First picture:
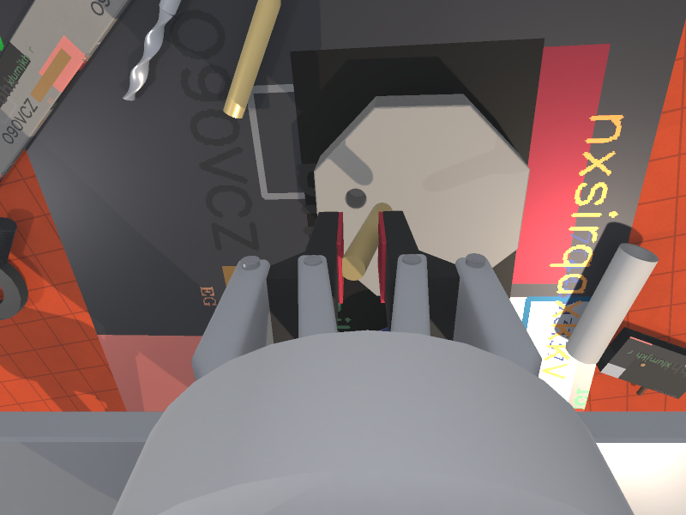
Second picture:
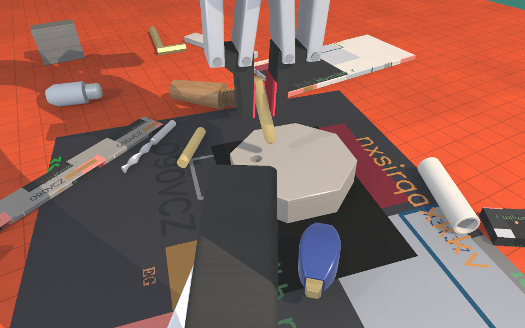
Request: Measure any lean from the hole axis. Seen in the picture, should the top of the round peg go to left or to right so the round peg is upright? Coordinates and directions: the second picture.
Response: right

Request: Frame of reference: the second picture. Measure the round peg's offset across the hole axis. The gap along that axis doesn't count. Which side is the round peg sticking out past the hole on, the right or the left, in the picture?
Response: right

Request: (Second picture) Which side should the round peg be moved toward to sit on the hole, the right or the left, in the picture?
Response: left

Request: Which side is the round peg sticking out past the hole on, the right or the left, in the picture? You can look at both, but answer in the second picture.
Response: right

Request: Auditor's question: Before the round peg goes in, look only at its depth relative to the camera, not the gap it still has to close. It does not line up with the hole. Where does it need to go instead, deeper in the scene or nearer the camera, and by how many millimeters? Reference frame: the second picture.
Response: Nearer the camera, 2.8 mm

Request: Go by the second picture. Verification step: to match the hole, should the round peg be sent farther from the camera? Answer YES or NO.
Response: NO

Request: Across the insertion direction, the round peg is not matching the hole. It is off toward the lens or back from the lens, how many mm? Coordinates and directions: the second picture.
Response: Back from the lens, 2.8 mm.
